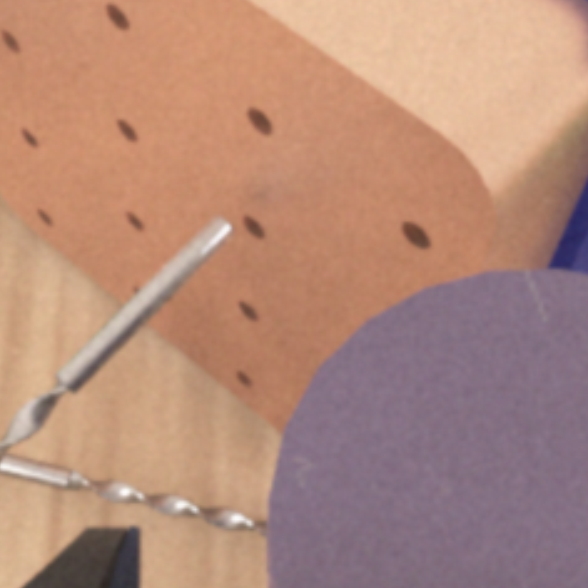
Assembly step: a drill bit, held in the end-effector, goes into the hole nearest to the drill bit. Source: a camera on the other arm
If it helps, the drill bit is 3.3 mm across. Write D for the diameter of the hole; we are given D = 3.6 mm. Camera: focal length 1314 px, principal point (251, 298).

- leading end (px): (226, 223)
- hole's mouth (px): (253, 227)
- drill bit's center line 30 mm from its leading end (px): (43, 405)
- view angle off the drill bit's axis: 77.1°
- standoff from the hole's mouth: 2.6 mm
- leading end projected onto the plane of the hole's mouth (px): (241, 209)
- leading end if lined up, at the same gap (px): (238, 241)

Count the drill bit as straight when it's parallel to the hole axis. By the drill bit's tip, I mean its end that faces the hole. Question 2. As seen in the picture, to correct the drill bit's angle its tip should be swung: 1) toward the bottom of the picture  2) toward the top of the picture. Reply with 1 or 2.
1

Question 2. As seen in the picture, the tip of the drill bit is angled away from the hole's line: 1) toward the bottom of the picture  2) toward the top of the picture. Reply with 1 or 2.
2

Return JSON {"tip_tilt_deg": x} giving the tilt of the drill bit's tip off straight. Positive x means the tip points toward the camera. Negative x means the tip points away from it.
{"tip_tilt_deg": 11.1}

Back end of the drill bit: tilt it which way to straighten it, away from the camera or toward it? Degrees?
Toward the camera, 11.1°
